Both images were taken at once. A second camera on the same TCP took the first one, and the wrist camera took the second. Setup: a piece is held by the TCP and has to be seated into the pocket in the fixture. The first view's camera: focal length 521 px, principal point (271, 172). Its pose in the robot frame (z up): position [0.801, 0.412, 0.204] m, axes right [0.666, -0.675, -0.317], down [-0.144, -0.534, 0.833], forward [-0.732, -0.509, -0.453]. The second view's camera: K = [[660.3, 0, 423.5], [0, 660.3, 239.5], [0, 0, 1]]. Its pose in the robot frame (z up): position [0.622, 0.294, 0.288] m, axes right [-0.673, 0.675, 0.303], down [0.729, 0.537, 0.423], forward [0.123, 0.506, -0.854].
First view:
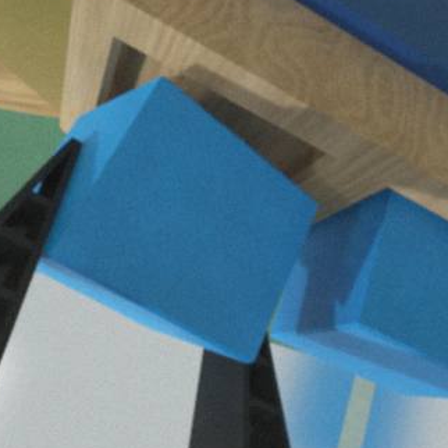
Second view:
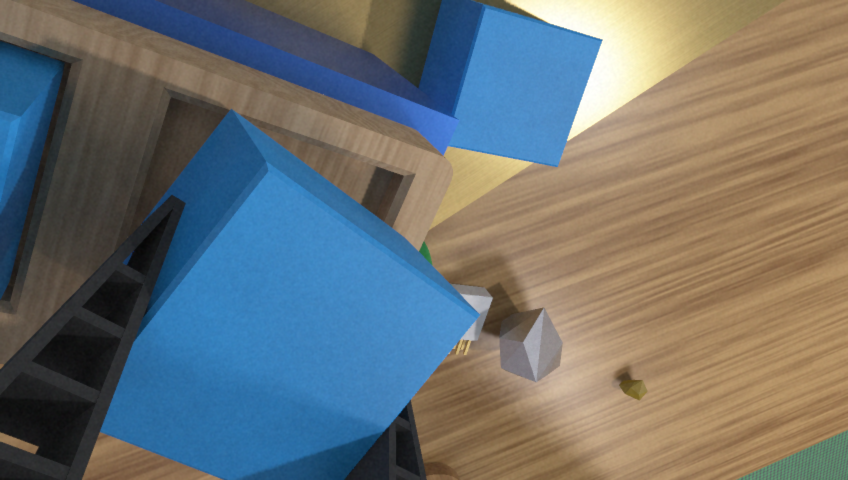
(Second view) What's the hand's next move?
Tilt the piece's back end 5° to the left and 3° further from the camera, pivoting on its leading end. Twist it 19° anticlockwise, as seen from its back end. Move the piece 1.3 mm to the right and 2.3 mm nearer to the camera. Then slide it straight in.
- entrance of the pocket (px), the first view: (196, 146)
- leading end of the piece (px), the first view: (194, 155)
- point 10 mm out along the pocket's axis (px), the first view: (183, 174)
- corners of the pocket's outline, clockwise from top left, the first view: (119, 44), (327, 158), (247, 214), (94, 137)
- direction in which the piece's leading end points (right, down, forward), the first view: [0.39, -0.83, 0.40]
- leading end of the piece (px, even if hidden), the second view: (255, 265)
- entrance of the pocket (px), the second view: (257, 248)
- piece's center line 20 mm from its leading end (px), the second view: (269, 301)
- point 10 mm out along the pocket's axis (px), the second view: (261, 267)
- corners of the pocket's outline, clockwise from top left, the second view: (170, 99), (406, 178), (324, 364), (101, 323)
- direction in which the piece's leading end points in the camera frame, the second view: [-0.38, -0.37, 0.85]
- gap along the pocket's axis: 4.3 mm
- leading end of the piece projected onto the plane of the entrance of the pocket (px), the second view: (253, 257)
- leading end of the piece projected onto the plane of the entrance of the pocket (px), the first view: (199, 143)
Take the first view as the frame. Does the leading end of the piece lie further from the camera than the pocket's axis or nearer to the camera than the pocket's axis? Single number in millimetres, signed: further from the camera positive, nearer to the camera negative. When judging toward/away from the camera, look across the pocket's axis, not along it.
-2.6
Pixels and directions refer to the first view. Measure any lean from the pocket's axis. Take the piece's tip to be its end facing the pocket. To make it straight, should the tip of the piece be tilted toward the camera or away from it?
The tip should be tilted 4° away from the camera.
